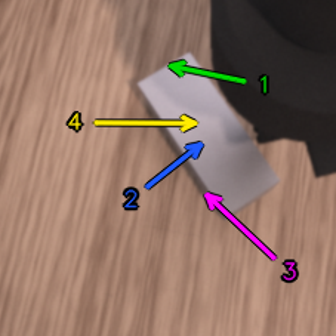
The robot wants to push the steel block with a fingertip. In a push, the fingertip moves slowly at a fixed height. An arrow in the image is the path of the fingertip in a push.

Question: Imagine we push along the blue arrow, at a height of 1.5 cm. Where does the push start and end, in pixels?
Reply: From [147, 186] to [200, 144]

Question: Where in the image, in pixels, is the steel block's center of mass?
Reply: [207, 138]

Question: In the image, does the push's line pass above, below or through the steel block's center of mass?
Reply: Through it

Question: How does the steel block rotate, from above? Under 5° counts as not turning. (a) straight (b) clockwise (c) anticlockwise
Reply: a
